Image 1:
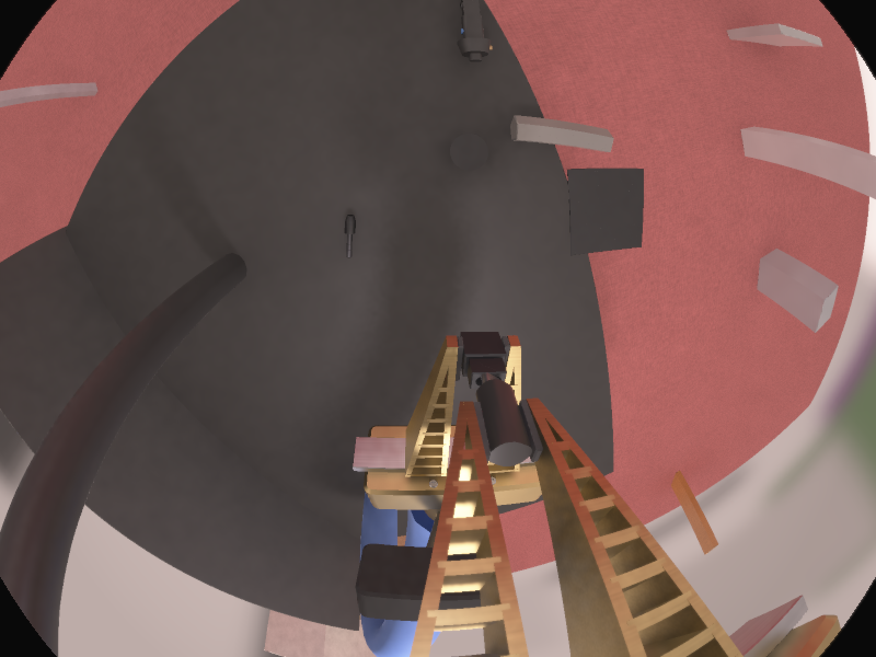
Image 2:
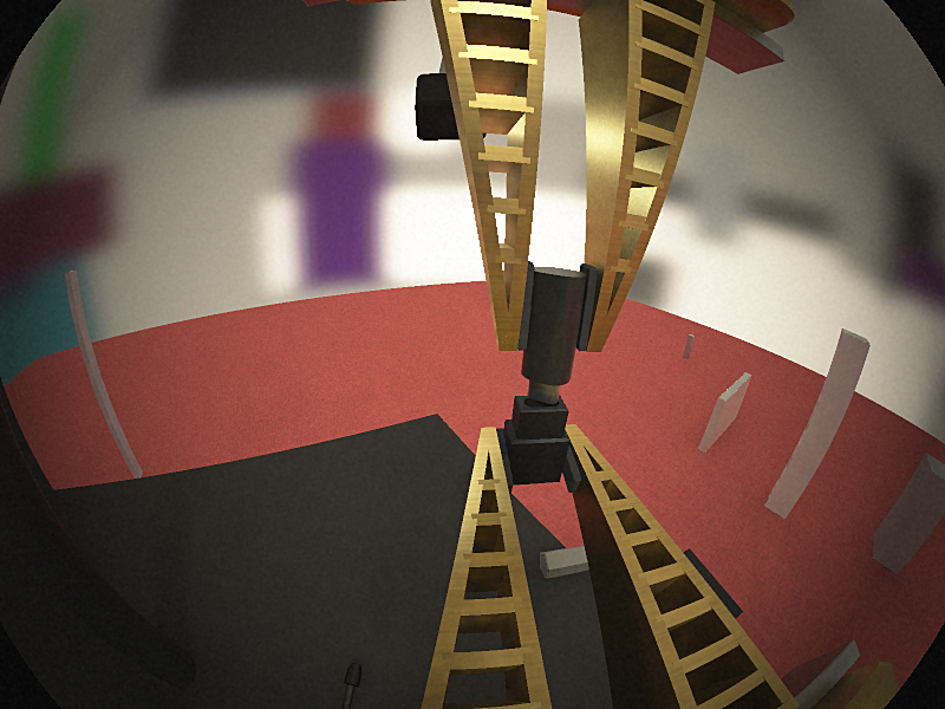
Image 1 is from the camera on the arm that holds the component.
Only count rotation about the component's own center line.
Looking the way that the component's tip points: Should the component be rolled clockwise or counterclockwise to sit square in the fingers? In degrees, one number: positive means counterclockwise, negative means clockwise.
32

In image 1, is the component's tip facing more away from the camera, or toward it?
Away
